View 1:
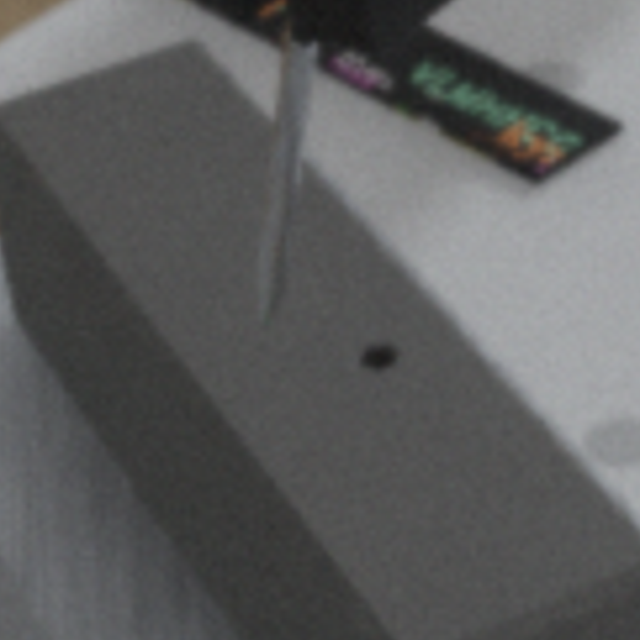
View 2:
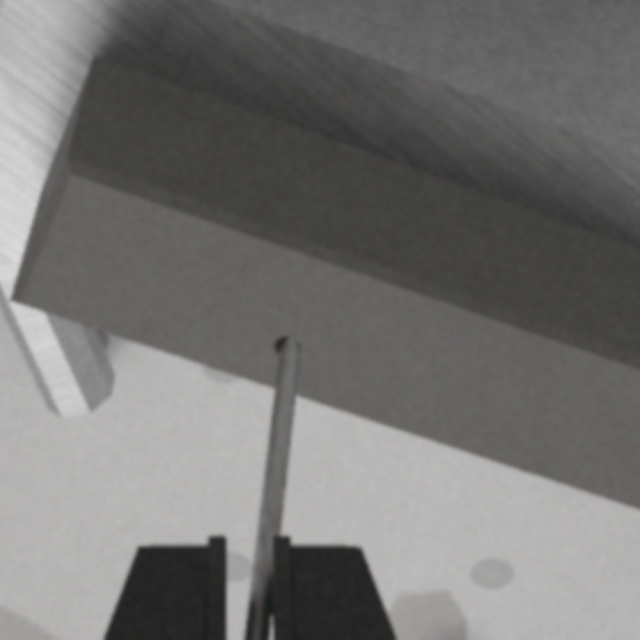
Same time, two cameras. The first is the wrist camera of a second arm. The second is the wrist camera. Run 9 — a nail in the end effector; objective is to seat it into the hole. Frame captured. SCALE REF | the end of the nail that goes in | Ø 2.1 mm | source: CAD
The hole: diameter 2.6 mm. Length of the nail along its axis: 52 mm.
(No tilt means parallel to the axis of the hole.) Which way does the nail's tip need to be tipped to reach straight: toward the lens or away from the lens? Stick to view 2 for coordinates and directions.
Away from the lens, by 12.2°.
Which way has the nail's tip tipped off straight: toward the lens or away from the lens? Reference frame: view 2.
Toward the lens, by 12.2°.
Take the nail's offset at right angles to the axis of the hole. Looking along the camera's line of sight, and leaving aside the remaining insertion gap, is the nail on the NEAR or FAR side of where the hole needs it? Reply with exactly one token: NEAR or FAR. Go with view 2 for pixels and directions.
NEAR
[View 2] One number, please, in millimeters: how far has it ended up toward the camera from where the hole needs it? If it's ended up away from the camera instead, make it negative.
+9.6 mm
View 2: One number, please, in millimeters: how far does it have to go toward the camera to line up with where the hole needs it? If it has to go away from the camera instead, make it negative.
-9.6 mm
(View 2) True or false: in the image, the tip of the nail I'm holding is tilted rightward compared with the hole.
True
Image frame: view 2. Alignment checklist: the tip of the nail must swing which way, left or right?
left
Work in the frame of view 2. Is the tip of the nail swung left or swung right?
It's swung right.
